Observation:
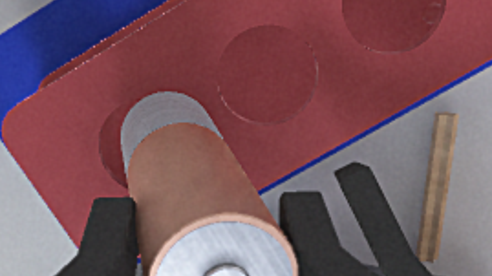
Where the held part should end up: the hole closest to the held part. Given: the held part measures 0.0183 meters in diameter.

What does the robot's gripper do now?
Tilt the held part's tail end 8° left, pivoting on its tip. Move the held part 3.4 mm left and 3.6 mm away from the camera. Then slide it straight in.
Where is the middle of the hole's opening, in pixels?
(147, 146)
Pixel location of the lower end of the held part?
(167, 136)
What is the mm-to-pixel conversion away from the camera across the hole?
4.8
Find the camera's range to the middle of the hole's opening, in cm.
15.4 cm
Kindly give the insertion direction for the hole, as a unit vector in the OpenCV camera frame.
[-0.01, -0.31, 0.95]
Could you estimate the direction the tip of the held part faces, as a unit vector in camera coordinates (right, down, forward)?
[-0.15, -0.33, 0.93]
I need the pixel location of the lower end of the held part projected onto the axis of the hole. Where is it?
(146, 150)
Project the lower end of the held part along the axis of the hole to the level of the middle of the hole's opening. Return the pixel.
(167, 133)
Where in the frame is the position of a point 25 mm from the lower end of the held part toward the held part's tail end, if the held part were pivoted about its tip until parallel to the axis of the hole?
(161, 175)
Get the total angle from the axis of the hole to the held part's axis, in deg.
8°
